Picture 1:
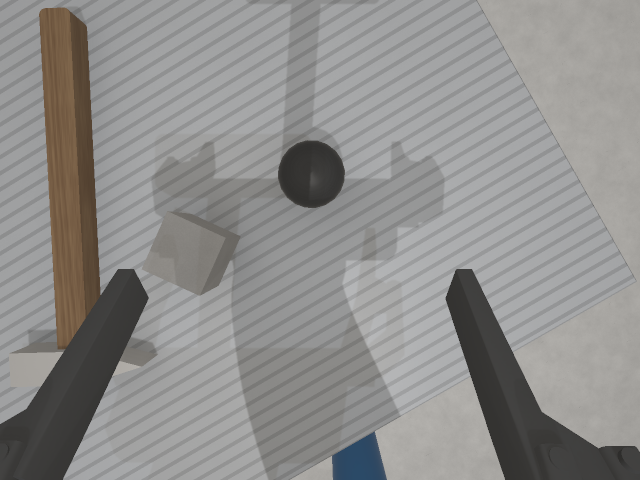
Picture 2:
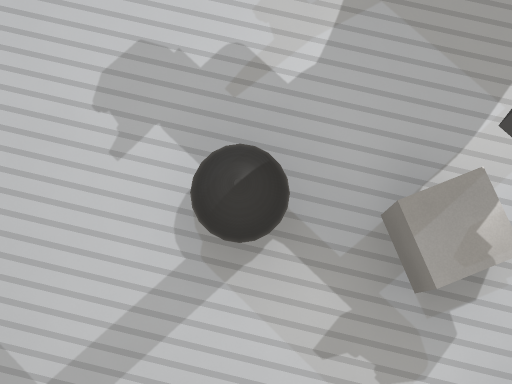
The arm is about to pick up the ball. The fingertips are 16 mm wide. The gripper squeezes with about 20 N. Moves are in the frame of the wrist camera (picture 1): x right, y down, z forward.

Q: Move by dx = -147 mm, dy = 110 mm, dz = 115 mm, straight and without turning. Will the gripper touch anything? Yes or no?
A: No
